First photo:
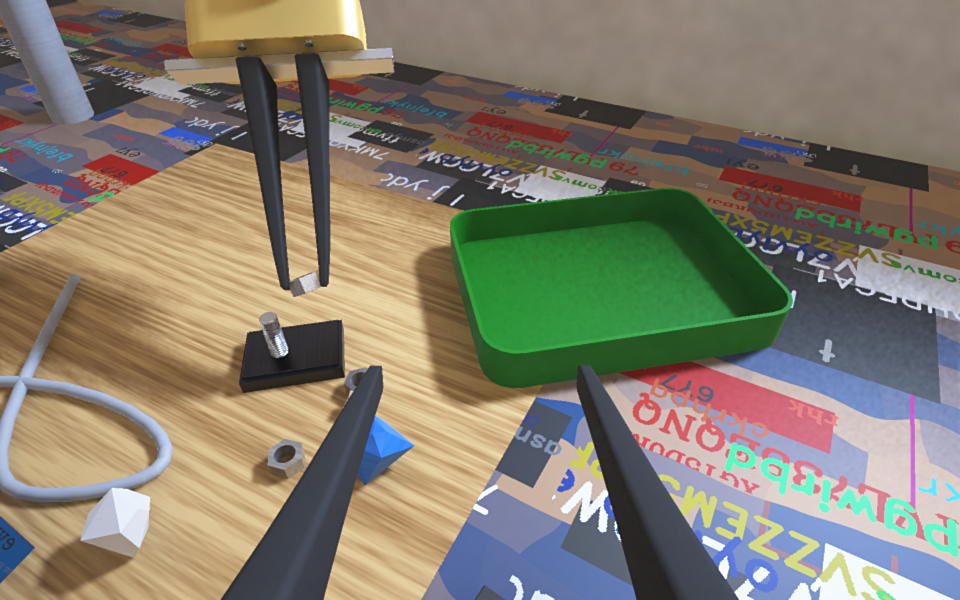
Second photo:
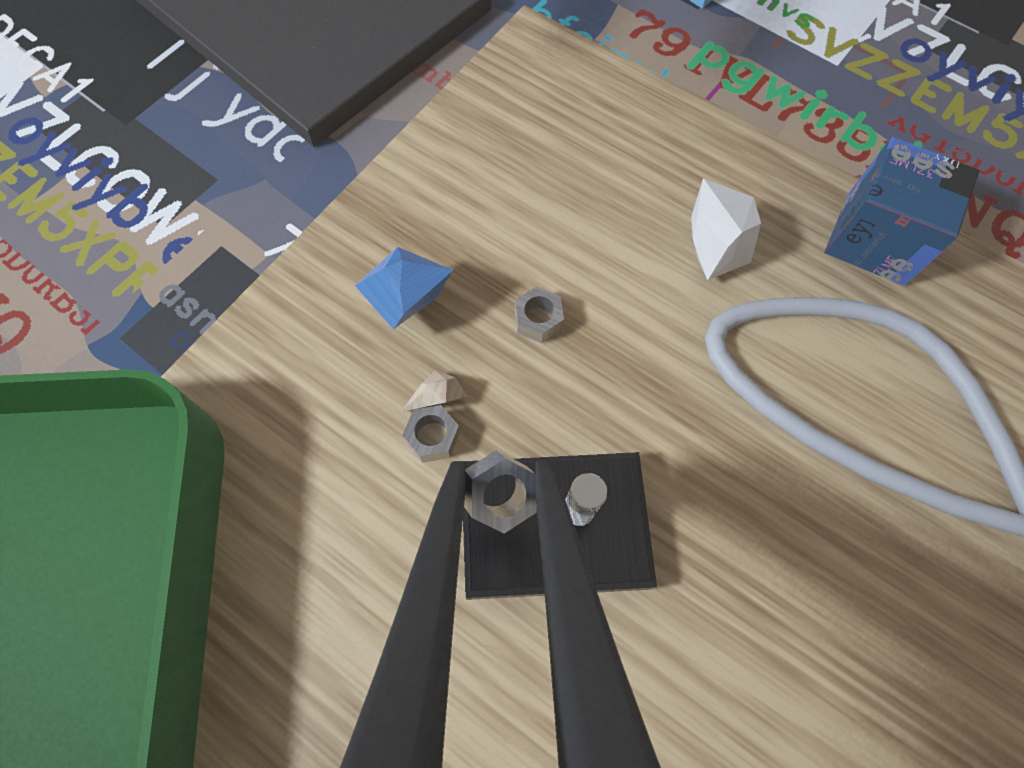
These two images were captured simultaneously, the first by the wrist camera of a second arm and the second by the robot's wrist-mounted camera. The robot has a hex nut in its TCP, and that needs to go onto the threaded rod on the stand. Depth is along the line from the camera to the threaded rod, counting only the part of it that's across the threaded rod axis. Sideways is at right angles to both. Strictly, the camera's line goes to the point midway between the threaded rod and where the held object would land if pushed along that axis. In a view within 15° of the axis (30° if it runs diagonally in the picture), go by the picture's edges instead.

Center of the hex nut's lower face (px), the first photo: (309, 290)
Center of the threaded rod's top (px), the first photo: (267, 317)
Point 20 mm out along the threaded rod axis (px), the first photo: (258, 289)
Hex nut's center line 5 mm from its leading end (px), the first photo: (305, 282)
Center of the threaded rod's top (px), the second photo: (589, 490)
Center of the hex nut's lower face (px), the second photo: (495, 485)
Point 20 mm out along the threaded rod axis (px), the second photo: (599, 472)
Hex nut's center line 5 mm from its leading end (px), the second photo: (500, 491)
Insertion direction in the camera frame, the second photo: [0.00, 0.37, 0.93]
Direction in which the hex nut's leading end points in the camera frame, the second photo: [-0.27, -0.15, 0.95]
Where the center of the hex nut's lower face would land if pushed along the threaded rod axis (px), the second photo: (495, 497)
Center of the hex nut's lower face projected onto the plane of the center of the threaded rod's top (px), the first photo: (314, 310)
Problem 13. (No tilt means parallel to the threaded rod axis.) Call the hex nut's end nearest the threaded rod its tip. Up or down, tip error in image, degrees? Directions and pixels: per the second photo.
Up 29°
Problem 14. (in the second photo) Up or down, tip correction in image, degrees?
Down 29°
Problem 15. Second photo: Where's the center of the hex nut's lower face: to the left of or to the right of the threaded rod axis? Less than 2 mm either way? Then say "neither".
Left
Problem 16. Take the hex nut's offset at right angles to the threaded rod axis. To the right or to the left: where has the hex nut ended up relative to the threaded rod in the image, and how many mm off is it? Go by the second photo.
To the left, 25.3 mm
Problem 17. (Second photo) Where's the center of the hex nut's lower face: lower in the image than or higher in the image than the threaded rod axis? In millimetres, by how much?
2.0 mm lower
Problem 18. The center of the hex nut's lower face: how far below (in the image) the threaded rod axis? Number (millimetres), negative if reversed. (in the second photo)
2.0
